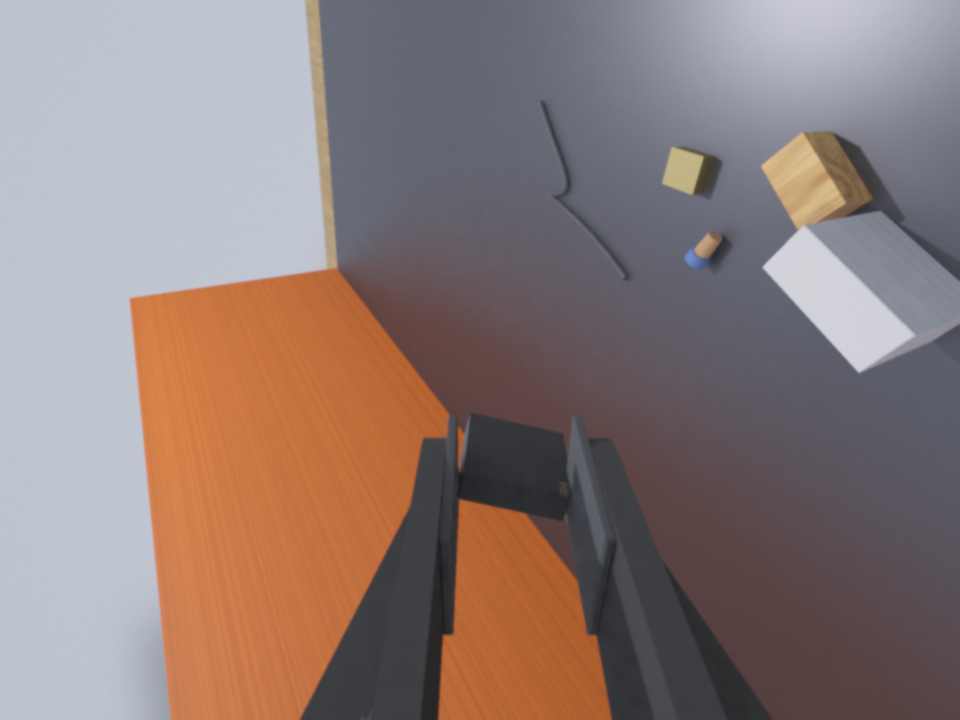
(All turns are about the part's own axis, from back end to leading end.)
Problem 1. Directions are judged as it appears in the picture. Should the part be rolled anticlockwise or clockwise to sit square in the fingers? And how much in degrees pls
13 degrees anticlockwise

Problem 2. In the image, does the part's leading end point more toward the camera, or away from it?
away
